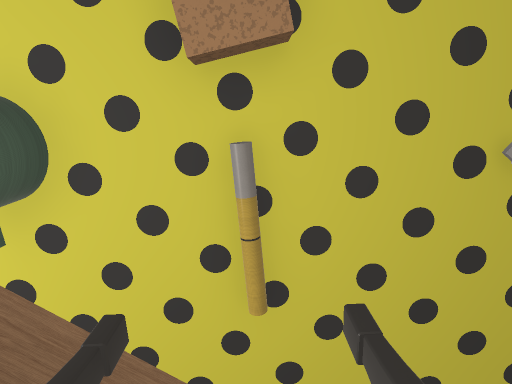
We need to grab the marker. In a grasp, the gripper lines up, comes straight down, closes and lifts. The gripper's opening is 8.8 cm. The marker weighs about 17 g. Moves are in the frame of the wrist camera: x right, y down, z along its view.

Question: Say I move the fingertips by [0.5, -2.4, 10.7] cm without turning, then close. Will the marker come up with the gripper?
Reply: No

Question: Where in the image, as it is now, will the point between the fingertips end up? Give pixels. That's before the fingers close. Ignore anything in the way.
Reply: [252, 230]

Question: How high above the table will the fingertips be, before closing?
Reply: 1.5 cm
